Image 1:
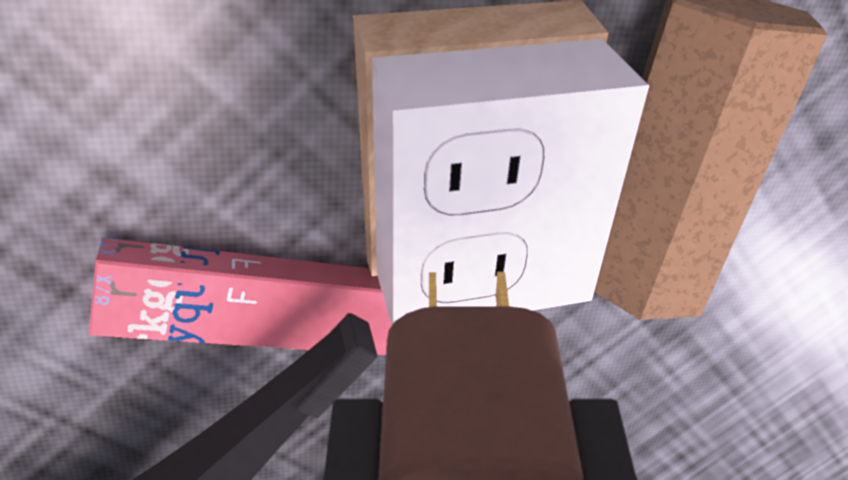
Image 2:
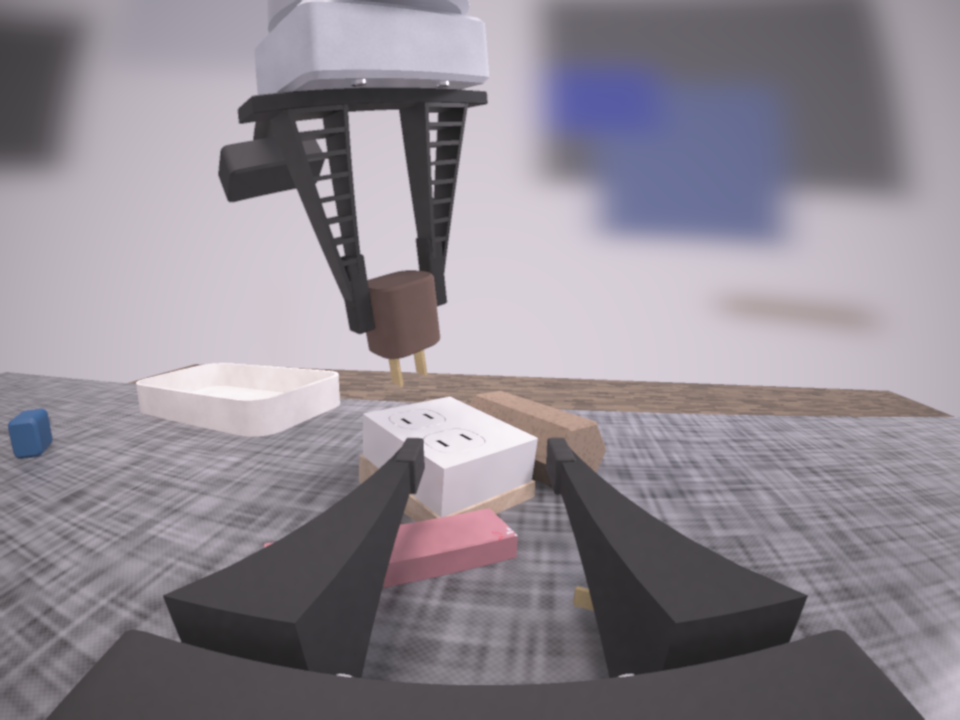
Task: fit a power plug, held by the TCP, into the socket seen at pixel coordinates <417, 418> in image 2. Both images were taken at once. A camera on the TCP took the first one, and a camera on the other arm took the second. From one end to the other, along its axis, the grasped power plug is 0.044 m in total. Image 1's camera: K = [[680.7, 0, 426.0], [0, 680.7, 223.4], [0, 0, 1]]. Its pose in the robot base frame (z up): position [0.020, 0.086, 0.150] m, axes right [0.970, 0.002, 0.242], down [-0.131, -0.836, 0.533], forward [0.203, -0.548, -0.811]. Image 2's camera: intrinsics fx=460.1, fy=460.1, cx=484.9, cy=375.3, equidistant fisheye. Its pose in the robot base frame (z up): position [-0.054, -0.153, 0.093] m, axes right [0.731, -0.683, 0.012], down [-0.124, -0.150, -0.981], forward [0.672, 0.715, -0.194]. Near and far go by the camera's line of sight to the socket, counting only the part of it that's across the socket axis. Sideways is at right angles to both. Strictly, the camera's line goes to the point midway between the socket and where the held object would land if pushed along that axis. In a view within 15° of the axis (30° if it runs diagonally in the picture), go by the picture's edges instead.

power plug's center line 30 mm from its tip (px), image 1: (474, 422)
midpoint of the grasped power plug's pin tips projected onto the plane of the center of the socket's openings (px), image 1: (435, 208)
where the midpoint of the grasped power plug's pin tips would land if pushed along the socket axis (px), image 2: (408, 428)

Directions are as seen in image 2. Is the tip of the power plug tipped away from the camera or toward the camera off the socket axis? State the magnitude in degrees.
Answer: away, 9 deg
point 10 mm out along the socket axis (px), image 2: (418, 398)
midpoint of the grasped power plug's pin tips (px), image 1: (466, 282)
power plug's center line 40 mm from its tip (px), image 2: (396, 288)
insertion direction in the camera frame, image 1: [-0.24, -0.63, 0.74]
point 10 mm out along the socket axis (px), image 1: (500, 202)
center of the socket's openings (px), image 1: (484, 173)
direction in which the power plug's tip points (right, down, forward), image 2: [0.07, 0.89, 0.44]
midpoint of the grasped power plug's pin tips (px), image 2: (410, 379)

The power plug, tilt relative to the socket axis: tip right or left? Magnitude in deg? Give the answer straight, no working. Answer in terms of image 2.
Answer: right, 11 deg

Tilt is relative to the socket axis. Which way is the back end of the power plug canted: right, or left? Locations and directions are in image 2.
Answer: It's canted left.

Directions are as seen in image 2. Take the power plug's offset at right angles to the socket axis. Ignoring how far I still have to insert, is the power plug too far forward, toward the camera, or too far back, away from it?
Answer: It's too far forward.
